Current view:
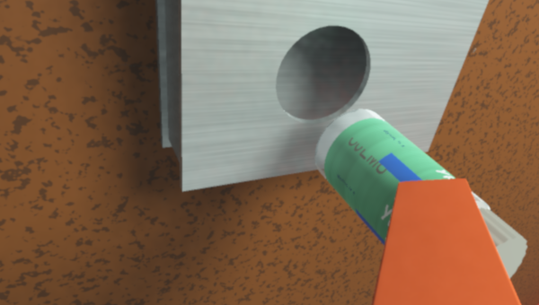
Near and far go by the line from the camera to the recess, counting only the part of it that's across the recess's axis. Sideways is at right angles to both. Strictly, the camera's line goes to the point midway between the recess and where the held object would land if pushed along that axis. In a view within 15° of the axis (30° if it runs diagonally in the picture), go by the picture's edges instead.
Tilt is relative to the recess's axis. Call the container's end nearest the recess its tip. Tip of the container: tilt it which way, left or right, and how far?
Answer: 3° to the right

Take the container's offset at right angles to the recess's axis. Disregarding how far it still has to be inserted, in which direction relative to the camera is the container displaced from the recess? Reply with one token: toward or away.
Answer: away

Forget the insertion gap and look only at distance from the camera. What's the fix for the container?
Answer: Move it toward the camera.

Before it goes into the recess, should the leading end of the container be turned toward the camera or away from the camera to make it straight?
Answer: toward

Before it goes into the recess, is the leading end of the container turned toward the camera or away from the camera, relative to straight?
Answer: away
